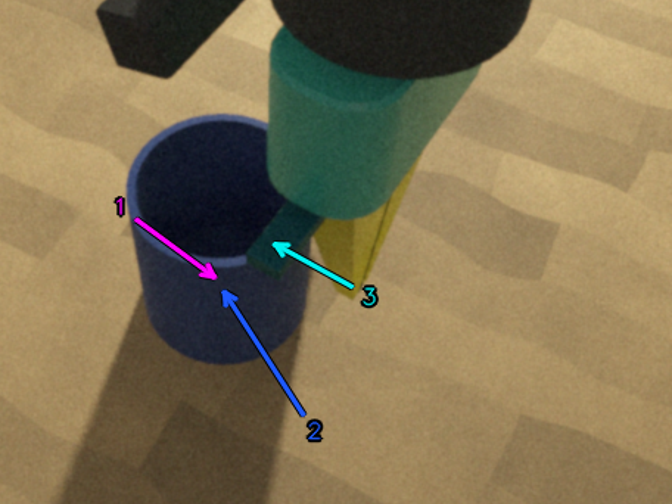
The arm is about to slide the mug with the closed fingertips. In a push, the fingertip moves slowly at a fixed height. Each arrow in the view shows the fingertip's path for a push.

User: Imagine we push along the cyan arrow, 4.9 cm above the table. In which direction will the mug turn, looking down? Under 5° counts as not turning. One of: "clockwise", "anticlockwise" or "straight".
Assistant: straight
